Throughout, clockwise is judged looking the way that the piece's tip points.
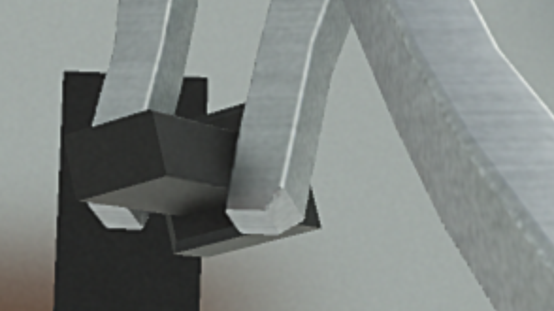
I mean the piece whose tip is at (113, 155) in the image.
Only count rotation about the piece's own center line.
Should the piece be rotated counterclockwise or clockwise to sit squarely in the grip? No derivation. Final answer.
counterclockwise

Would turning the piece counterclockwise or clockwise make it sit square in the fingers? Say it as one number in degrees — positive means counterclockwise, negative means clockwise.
16
